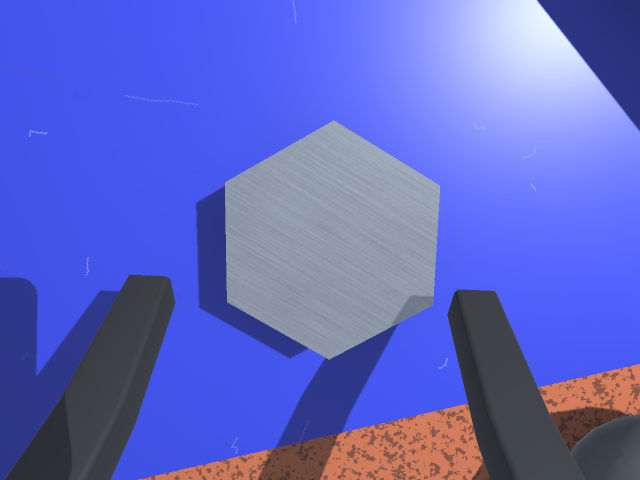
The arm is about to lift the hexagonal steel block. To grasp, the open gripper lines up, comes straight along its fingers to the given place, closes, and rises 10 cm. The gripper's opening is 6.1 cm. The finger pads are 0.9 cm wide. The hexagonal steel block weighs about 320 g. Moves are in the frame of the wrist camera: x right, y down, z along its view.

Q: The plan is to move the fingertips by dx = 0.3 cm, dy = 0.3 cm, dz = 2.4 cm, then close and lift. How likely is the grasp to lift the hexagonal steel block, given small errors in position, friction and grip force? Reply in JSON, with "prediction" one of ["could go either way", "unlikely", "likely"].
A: {"prediction": "could go either way"}
